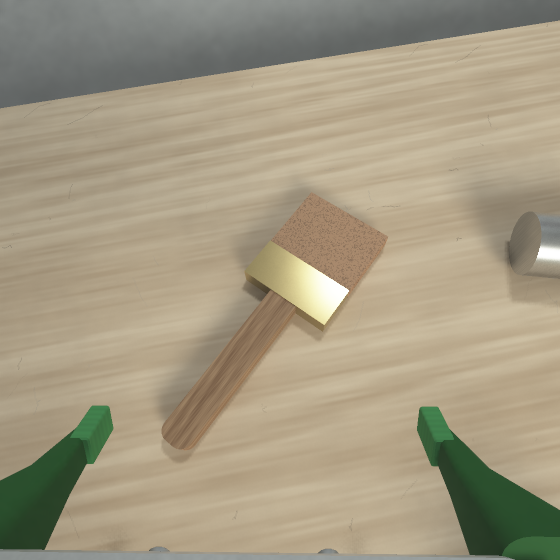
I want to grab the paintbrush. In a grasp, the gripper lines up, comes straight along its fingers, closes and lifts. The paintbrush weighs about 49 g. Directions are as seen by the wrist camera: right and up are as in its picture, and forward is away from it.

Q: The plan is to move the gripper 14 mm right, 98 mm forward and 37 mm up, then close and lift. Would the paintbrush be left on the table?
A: Yes.

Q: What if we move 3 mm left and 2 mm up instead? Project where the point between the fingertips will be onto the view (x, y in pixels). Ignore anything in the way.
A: (255, 413)

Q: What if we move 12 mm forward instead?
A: (264, 407)
